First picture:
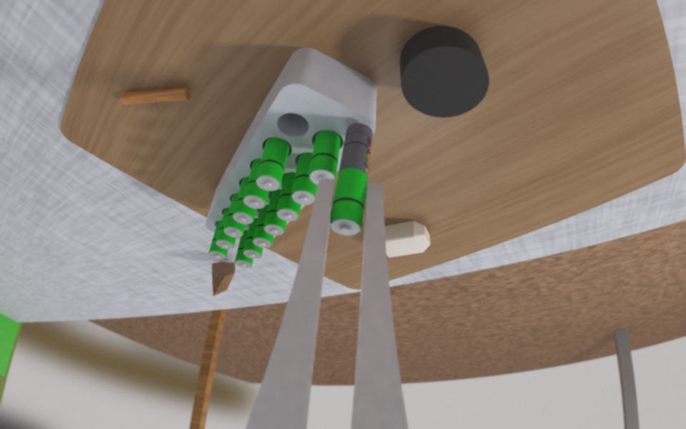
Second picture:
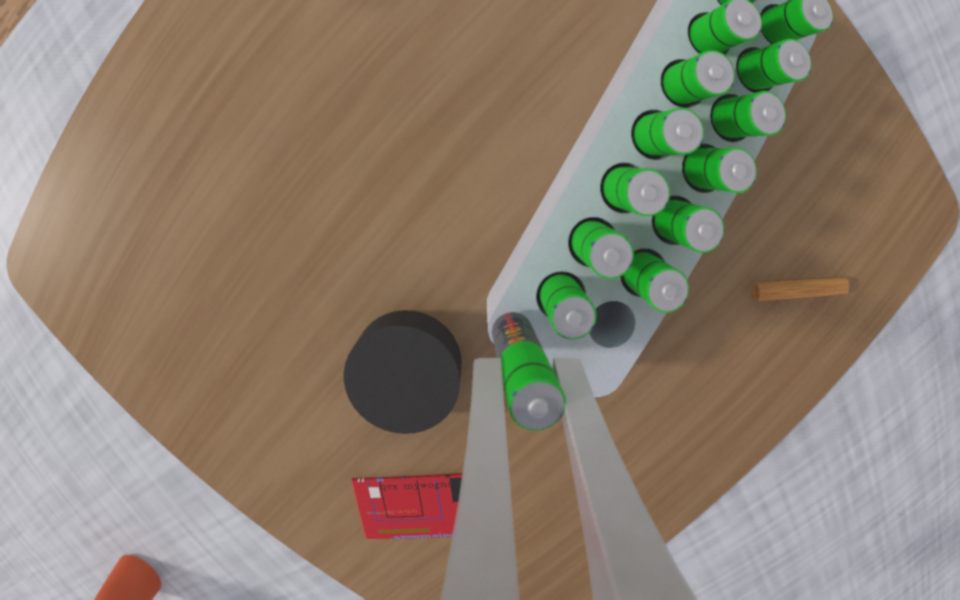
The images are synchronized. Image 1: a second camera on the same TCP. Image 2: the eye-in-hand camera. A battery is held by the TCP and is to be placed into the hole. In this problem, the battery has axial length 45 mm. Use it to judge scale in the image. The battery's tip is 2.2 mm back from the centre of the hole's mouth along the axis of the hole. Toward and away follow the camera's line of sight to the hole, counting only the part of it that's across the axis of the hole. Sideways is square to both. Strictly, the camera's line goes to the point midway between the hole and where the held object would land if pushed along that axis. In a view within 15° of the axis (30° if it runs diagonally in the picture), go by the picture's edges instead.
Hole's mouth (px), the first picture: (292, 125)
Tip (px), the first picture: (359, 132)
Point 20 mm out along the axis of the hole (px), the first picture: (283, 162)
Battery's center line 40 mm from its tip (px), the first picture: (346, 217)
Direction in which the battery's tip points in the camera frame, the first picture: [0.13, -0.82, 0.55]
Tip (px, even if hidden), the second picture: (511, 331)
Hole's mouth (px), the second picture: (612, 324)
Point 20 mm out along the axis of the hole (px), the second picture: (632, 350)
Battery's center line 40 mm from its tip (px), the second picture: (534, 396)
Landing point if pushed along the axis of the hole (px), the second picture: (511, 328)
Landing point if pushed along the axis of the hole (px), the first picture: (359, 128)

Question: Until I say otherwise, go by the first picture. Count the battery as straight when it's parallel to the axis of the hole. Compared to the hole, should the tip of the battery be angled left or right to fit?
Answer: Left.

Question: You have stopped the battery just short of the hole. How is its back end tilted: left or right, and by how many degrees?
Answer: Left, 2.9°

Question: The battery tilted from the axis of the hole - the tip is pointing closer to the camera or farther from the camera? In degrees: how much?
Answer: Closer, 0.5°

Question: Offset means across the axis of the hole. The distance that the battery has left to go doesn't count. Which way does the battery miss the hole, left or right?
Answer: right

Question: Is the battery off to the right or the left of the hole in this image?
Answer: The right
